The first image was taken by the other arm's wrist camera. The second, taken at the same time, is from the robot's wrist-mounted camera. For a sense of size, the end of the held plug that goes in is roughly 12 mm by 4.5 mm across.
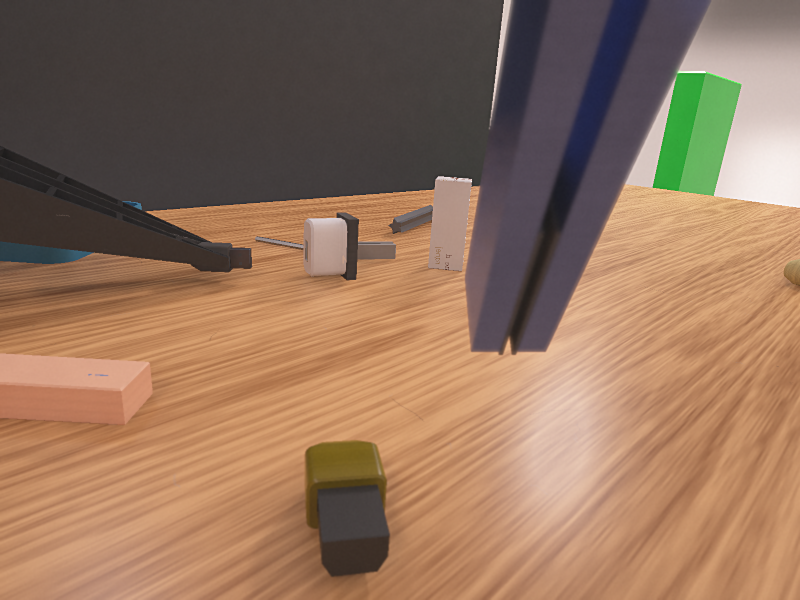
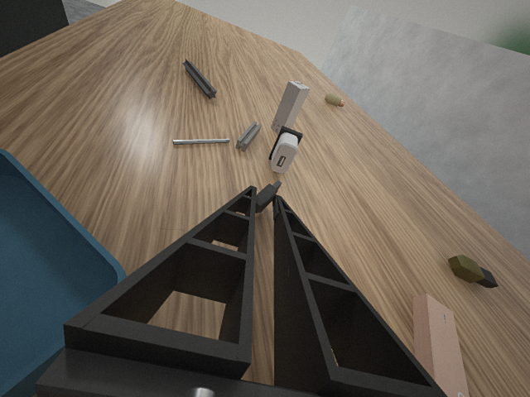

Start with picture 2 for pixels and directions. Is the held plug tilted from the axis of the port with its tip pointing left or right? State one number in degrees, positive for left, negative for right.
-25
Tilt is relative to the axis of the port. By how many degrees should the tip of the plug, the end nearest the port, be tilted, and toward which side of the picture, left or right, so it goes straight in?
25° to the left
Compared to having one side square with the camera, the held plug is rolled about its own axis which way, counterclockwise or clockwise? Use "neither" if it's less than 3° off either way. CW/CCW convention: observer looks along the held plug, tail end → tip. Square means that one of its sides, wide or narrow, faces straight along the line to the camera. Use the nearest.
Counterclockwise
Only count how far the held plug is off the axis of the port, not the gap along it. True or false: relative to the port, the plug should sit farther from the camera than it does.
False
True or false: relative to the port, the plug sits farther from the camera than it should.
True
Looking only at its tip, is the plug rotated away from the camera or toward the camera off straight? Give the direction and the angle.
Away from the camera, 6°
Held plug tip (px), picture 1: x=250, y=258
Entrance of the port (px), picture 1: x=306, y=250
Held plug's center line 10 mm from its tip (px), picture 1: x=234, y=257
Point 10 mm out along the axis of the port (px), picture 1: x=290, y=251
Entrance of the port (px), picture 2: x=281, y=161
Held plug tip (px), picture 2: x=277, y=185
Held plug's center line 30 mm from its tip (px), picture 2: x=258, y=203
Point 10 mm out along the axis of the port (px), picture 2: x=280, y=167
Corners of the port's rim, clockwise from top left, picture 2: x=281, y=155, x=286, y=157, x=281, y=167, x=276, y=165
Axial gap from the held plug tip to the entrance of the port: 34.4 mm
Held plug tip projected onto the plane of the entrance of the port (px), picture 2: x=280, y=163
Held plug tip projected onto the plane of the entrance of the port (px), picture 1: x=306, y=255
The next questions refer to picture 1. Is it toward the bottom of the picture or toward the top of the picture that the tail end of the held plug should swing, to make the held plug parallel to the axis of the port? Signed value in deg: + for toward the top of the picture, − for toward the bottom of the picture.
-5
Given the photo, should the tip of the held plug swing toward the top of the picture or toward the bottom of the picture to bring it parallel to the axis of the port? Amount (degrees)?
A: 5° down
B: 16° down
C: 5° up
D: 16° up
C
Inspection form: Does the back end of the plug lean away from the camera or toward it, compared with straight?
The back end leans 25° away from the camera.
